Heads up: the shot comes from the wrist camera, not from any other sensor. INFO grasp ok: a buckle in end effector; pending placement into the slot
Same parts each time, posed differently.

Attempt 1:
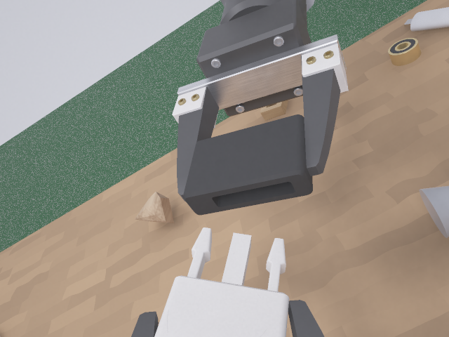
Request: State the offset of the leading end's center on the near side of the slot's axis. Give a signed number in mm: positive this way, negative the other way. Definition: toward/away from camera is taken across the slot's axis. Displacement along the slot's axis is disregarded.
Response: -1.8

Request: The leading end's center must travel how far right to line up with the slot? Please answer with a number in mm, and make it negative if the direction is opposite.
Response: 2.0

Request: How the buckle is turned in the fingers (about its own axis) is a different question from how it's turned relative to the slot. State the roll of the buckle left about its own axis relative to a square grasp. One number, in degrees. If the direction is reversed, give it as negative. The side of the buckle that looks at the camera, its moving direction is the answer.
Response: -1

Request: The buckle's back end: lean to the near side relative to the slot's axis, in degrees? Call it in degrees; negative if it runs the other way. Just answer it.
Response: 7

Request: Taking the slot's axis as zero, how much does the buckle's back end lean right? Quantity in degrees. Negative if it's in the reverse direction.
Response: -5
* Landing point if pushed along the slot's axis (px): (246, 197)

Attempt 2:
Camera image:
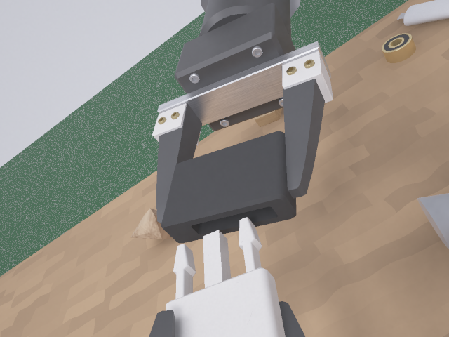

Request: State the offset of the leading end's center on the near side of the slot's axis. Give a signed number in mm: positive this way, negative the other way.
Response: -2.5

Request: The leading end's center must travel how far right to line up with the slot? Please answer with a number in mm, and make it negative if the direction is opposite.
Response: 5.7

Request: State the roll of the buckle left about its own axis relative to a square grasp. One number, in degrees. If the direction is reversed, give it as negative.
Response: 28

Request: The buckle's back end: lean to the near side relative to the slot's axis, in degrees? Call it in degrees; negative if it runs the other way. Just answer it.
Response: 6

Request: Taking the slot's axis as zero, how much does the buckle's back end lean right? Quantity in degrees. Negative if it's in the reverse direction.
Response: 9
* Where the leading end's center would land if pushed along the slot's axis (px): (216, 223)

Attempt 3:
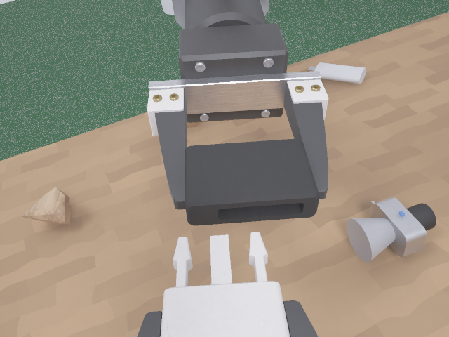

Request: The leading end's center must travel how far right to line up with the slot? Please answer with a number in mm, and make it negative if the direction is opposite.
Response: 16.6

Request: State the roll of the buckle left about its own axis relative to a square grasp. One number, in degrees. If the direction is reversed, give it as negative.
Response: 0

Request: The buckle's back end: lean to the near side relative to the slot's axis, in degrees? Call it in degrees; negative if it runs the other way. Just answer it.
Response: 8

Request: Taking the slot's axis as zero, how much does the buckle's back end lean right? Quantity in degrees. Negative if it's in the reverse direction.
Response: 0
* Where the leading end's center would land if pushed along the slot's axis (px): (217, 213)
